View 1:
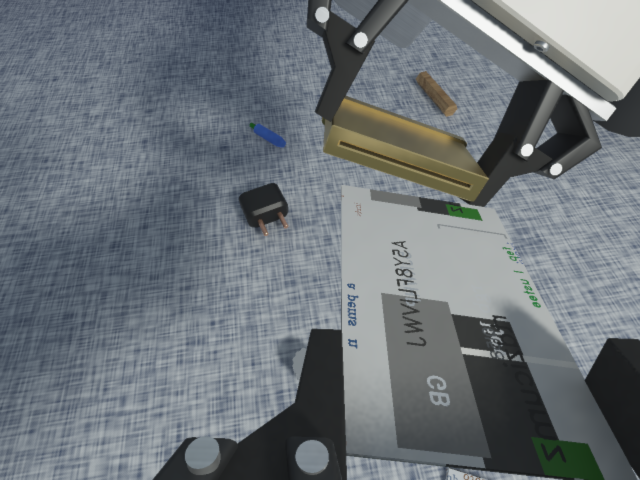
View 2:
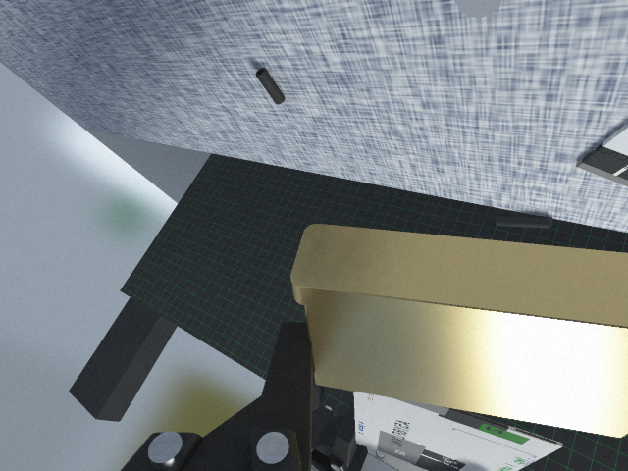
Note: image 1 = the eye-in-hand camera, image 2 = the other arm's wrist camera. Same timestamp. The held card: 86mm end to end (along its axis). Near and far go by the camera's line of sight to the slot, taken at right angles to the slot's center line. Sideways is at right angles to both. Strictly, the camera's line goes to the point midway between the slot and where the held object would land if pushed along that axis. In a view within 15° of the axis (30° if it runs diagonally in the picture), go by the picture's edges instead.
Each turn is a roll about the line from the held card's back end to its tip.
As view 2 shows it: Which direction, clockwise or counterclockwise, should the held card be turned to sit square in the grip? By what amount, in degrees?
clockwise, 7.9°
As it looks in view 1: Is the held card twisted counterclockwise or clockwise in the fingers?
clockwise
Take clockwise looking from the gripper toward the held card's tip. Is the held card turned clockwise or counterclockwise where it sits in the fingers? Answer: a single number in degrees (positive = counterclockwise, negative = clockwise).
-7.9
